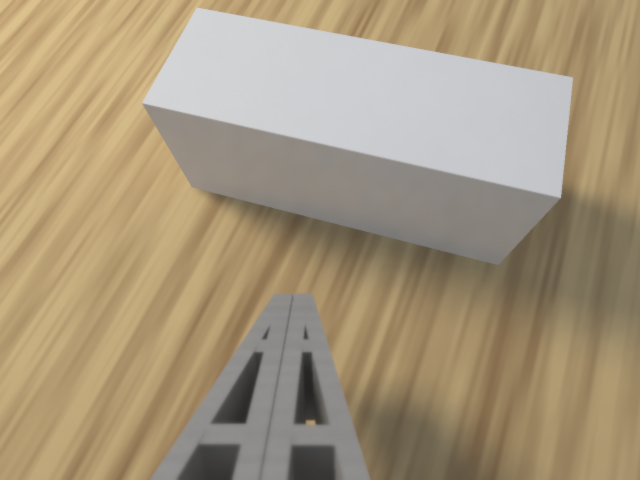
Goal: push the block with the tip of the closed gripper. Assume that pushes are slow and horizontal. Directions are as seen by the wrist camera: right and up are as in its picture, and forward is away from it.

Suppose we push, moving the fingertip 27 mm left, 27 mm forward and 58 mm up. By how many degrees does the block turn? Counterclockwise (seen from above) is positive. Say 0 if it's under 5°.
-21

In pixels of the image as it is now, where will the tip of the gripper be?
[208, 102]

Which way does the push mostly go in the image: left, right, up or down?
up

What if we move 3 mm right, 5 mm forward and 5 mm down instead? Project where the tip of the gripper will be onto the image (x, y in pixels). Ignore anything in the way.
[309, 336]

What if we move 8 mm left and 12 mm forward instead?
[268, 311]
